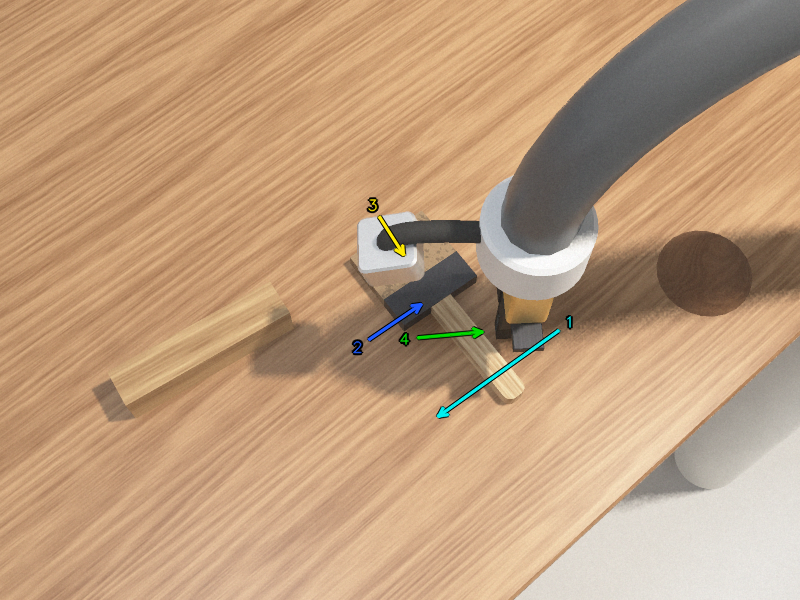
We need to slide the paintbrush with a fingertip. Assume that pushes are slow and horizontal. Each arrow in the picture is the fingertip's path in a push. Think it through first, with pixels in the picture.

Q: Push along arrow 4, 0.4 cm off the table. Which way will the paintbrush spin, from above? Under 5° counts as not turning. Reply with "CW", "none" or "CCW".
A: Center of mass: (433, 294)
Path: (418, 337) to (481, 331)
Looking along the push, its line passes 3.4 cm right of the center of mass.
Pushing on the right turns it counterclockwise.
Answer: CCW
